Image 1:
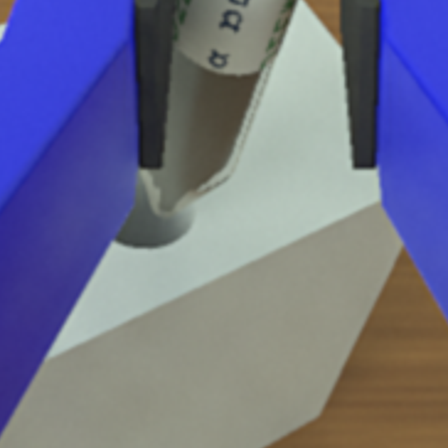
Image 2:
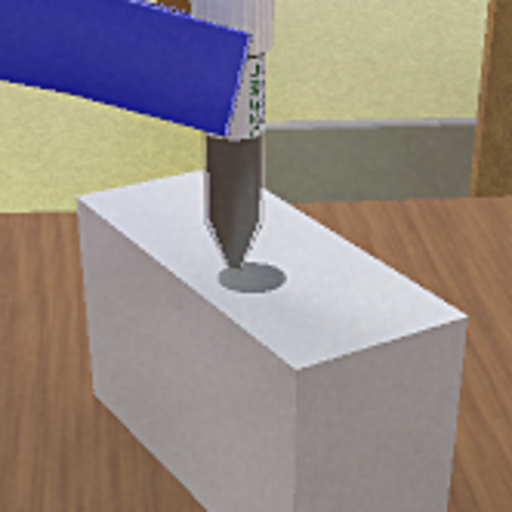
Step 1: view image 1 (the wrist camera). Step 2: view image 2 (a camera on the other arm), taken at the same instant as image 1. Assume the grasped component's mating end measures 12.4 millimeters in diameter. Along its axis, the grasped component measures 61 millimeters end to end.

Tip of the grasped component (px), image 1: (164, 206)
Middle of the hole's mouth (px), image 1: (138, 192)
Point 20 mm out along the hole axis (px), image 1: (177, 80)
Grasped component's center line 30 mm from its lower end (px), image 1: (225, 27)
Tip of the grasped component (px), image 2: (234, 269)
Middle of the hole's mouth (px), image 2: (251, 277)
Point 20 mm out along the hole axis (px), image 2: (251, 188)
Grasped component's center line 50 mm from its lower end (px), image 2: (232, 25)
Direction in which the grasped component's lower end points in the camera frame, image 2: [-0.03, 0.84, 0.55]
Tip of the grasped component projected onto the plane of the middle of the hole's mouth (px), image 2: (234, 282)
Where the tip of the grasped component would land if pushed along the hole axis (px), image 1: (158, 222)
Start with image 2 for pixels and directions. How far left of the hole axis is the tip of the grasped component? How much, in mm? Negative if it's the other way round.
3.6
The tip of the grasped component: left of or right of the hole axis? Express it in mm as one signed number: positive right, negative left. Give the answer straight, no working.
-3.6
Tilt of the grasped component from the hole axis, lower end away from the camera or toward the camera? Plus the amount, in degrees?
Toward, 0.7°
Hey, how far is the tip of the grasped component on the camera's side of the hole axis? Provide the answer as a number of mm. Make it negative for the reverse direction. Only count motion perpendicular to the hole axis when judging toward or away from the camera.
2.4
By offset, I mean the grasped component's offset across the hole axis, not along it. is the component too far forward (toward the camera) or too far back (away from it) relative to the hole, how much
too far forward, 2.4 mm
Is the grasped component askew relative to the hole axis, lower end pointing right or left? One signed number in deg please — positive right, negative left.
-0.2
